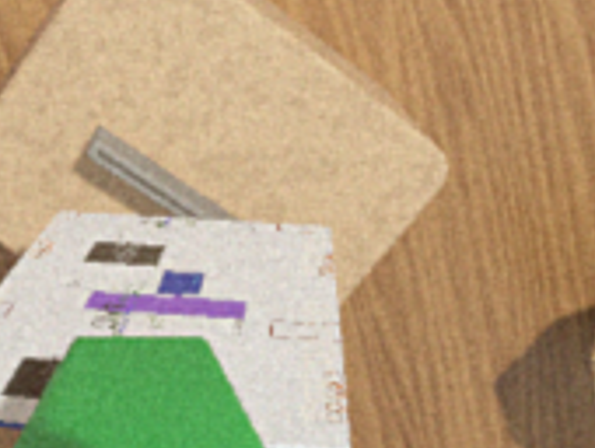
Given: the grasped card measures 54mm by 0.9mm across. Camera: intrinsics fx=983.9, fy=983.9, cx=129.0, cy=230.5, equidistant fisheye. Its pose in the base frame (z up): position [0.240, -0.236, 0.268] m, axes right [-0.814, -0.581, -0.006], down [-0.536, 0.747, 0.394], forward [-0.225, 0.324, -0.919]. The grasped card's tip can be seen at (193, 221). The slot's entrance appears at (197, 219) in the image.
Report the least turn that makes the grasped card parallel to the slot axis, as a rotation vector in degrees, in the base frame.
[1, -10, 0]

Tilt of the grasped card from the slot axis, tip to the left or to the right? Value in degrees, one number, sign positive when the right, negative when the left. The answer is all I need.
+8

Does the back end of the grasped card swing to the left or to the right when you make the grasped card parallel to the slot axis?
Right

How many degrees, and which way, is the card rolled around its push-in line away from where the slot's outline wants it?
35° counterclockwise.

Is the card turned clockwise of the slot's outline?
No.

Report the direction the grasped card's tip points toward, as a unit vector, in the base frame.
[-0.18, -0.02, -0.98]

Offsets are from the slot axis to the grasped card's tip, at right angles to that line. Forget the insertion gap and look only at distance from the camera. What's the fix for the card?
Move it away from the camera.

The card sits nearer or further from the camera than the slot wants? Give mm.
Nearer, 9 mm.

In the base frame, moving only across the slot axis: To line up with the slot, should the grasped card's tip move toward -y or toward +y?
+y
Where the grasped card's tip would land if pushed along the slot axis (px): (187, 181)

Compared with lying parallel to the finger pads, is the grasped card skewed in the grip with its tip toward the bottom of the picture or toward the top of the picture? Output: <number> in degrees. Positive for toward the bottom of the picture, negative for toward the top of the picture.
+6
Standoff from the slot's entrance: 23 mm

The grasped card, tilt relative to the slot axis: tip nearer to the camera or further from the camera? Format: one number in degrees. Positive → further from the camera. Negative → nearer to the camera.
+7

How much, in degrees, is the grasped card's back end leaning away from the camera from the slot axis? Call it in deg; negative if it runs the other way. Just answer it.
-7
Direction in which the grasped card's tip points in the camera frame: [0.16, -0.30, 0.94]
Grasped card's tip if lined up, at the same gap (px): (204, 262)
